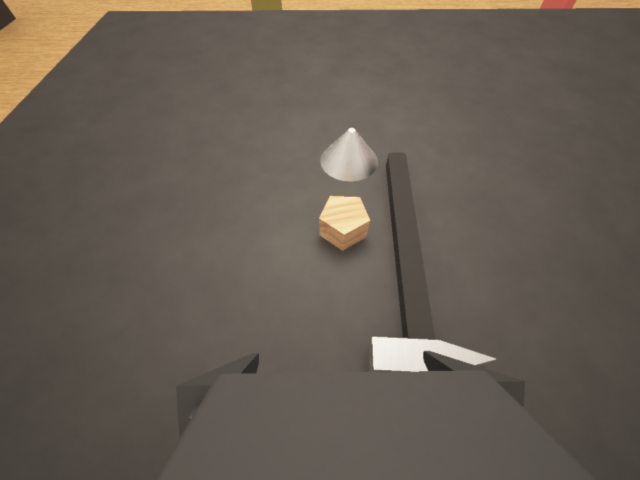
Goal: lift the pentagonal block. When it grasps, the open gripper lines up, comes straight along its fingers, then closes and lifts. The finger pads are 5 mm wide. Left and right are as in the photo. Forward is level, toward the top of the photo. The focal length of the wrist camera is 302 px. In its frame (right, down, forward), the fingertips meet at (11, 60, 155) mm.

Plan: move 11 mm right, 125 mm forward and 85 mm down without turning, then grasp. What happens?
It slips out as the fingers close.

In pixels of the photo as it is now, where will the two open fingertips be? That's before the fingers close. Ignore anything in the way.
(300, 243) and (386, 242)
